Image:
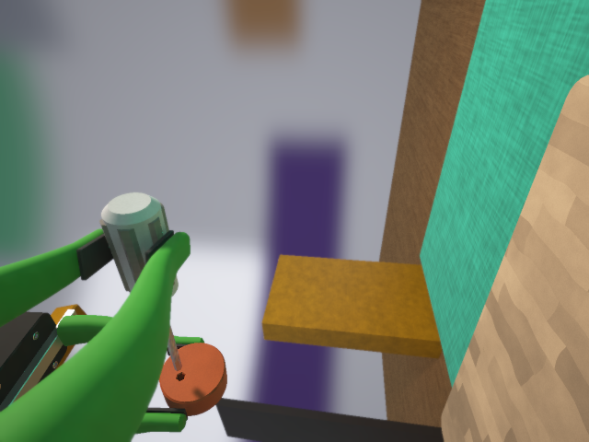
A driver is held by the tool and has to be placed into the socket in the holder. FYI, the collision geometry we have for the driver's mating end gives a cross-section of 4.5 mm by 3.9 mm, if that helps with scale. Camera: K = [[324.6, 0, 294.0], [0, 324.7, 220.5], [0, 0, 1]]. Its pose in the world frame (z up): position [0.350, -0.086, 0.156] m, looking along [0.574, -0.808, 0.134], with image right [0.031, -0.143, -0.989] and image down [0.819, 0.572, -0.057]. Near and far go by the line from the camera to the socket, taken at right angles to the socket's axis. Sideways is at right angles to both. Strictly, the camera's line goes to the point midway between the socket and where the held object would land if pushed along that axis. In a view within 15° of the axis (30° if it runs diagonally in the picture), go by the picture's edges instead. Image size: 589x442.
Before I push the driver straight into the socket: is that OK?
Yes. It's lined up and straight, so push it straight in.
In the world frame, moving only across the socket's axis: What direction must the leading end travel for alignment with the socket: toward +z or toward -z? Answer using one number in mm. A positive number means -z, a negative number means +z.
-0.2
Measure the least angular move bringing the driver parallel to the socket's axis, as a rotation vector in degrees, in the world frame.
[0, 0, 0]
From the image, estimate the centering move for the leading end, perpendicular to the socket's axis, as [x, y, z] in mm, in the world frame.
[0.0, 0.1, 0.2]
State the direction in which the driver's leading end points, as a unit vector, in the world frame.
[1.00, 0.00, 0.08]
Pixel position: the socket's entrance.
(180, 376)
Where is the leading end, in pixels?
(178, 368)
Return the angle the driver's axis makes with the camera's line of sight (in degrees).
33
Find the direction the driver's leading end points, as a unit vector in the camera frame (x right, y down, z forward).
[-0.05, 0.81, 0.58]
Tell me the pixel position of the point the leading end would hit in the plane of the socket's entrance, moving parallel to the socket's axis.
(181, 376)
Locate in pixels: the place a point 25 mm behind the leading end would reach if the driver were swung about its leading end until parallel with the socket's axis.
(171, 343)
